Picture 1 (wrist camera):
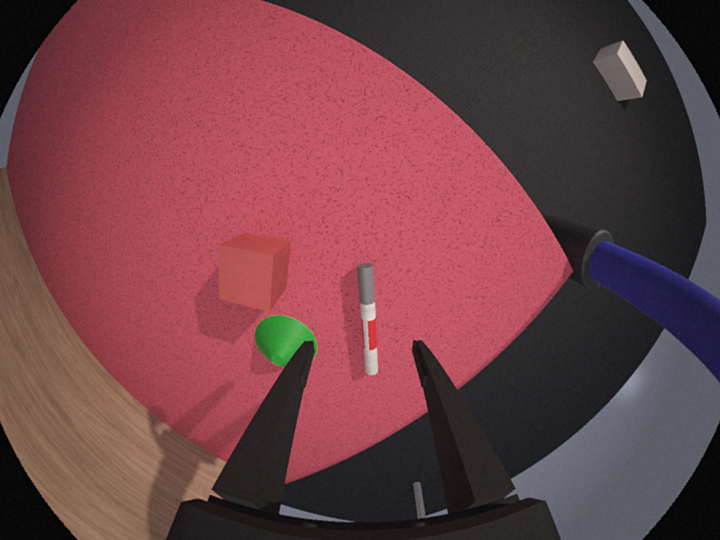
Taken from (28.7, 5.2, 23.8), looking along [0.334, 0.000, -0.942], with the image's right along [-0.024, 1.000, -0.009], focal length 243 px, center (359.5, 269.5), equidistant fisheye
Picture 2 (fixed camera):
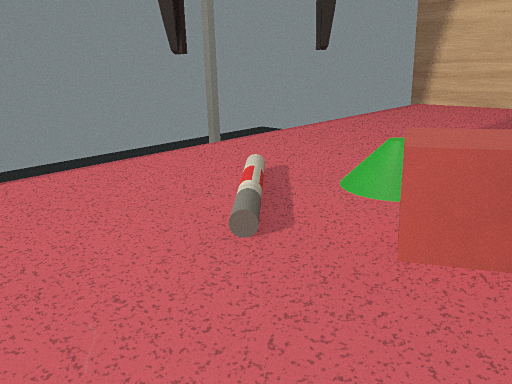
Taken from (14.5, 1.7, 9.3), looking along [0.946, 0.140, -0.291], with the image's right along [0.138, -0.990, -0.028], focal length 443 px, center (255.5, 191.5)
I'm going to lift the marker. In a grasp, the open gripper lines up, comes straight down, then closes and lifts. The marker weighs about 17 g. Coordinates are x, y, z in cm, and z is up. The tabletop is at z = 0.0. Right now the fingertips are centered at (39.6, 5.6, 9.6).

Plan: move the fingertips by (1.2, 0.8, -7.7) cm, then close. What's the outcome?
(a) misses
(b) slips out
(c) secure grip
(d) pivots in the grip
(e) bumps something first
a

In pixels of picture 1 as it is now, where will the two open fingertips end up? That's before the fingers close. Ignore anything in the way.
(335, 310) and (404, 309)

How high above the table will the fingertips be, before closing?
1.9 cm
